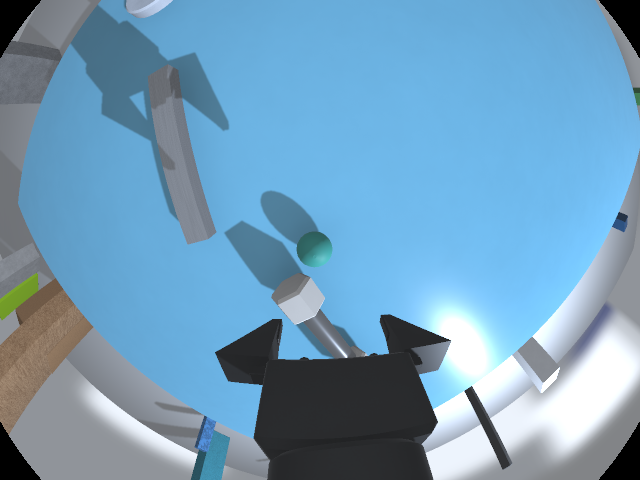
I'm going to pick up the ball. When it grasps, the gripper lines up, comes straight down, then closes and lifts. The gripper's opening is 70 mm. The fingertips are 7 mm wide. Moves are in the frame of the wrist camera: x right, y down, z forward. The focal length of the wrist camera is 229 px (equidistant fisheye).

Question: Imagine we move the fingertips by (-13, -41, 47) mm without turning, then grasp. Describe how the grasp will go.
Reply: The fingers miss it, and close on air.

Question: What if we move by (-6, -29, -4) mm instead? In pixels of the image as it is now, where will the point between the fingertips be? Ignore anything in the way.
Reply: (323, 282)

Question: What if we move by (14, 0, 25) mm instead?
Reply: (347, 310)

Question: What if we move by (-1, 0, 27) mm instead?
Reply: (329, 310)

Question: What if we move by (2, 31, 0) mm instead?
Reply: (333, 359)

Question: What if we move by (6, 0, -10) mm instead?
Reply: (341, 326)

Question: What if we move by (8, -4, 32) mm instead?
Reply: (340, 303)

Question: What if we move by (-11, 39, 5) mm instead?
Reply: (316, 364)
